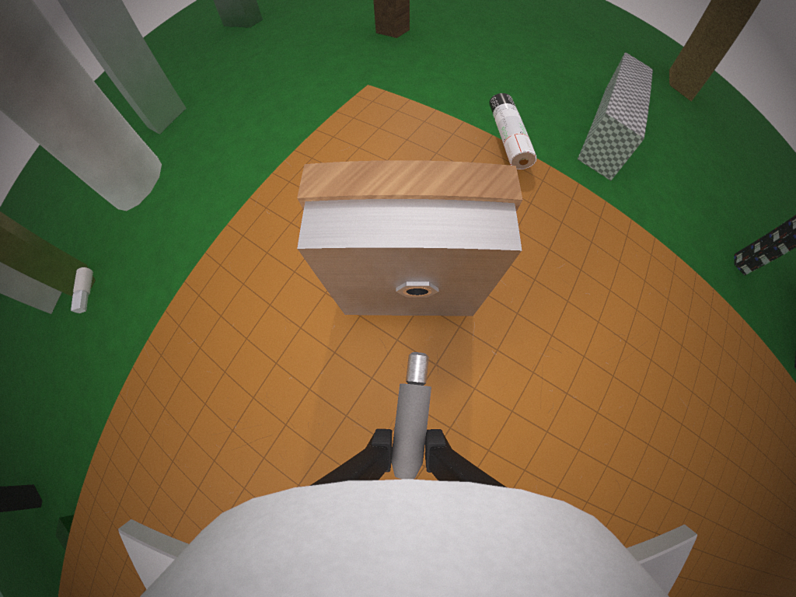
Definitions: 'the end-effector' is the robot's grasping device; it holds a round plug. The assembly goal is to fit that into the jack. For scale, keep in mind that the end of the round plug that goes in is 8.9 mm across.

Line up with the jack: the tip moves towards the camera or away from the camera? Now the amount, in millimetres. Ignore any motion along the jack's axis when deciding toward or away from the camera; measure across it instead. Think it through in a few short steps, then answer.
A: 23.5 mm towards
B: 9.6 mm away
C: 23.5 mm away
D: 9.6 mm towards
Tip at (419,353), jack at (417,291)
Gap along the axis ≈ 24.9 mm
Pushed straight in, it lands at (419,298)
Its miss has a component of 6.7 px away from the camera
Scale that way ≈ 0.7 px/mm
Offset = 6.7 / 0.7 = 9.6 mm
Final answer: D
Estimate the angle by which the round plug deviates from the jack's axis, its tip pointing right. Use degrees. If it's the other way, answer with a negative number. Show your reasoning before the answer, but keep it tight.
Tip at (419,353)
50 mm back along its center line: (406,466)
If it were straight, that would be at (418,467)
The difference has a component of 12.1 px left
At about 2.36 px/mm, that's 12.1 / 2.36 = 5.1 mm
Its tail end leans asin(5.1 / 50) = 6° that way, so its tip points right
Final answer: +6
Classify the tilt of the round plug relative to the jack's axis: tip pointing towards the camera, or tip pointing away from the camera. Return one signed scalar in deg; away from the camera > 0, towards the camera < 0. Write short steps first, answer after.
Tip at (419,353)
50 mm back along its center line: (406,466)
If it were straight, that would be at (418,467)
The difference has a component of 0.1 px away from the camera
At about 0.48 px/mm, that's 0.1 / 0.48 = 0.2 mm
Its tail end leans asin(0.2 / 50) = 0° that way
Final answer: 0
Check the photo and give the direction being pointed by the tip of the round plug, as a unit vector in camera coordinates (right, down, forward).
[0.11, -0.95, 0.28]
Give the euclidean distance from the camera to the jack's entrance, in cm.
13.9 cm
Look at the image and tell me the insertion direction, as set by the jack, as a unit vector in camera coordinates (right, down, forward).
[0.01, -0.96, 0.29]
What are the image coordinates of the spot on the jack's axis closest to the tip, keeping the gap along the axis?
(417,350)
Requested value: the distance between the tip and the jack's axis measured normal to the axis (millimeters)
9.7
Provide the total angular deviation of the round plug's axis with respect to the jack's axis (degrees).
6
